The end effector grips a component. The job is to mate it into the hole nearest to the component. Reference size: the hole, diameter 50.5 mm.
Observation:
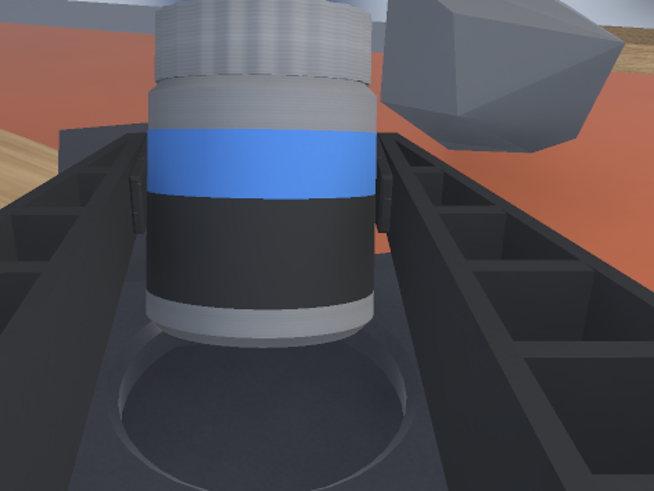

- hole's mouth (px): x=262, y=374
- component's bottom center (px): x=259, y=320
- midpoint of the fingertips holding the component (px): x=262, y=158
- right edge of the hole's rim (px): x=404, y=372
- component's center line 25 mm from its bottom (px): x=261, y=182
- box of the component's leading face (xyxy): [157, 300, 361, 347]
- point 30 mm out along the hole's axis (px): x=261, y=223
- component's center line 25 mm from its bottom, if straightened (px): x=258, y=195
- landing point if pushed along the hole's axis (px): x=260, y=352
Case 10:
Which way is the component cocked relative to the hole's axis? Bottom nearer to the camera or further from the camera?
nearer
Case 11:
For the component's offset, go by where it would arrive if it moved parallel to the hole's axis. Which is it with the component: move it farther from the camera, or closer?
Move it closer to the camera, 6.0 mm.
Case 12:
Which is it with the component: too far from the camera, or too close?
Too far from the camera, 6.0 mm.
